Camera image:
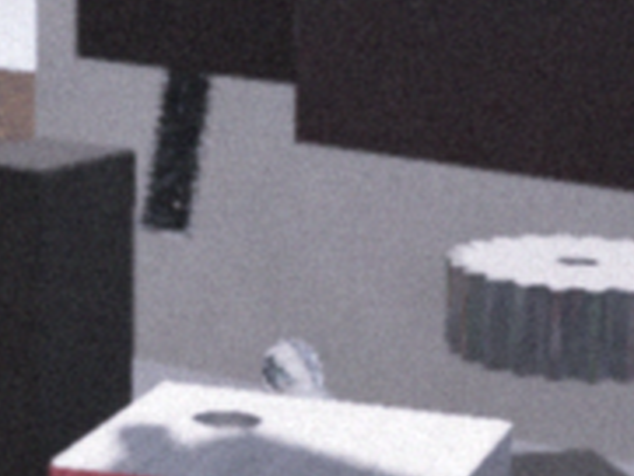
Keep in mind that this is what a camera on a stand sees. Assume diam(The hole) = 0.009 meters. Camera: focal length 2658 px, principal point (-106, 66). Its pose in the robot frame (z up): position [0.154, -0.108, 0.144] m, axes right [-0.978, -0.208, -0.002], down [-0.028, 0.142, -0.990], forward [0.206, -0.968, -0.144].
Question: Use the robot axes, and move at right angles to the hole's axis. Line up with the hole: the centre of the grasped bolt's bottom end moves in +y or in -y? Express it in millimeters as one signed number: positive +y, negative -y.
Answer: +9.1
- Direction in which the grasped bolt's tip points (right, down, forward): [-0.15, 0.99, 0.03]
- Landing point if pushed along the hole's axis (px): (162, 395)
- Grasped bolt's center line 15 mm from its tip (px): (183, 112)
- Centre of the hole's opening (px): (226, 418)

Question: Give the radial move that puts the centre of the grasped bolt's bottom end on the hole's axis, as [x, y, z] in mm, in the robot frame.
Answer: [-8.8, 9.1, 0.0]

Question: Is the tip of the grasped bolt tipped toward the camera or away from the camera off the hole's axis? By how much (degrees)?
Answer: Toward, 7.6 degrees

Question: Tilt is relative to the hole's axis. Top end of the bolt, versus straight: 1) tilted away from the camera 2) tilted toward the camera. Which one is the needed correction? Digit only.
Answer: 2
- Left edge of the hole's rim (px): (189, 417)

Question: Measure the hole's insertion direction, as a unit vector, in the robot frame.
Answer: [0.00, 0.00, -1.00]

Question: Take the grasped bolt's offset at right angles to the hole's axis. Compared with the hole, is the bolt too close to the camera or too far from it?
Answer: Too far

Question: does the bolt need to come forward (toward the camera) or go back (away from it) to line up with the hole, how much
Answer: forward, 9.9 mm

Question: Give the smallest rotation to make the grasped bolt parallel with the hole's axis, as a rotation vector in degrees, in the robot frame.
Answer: [-8, 7, 0]
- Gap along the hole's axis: 20.8 mm
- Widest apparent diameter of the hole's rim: 75 px
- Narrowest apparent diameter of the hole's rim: 20 px

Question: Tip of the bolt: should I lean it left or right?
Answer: Right.
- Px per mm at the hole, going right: 8.3
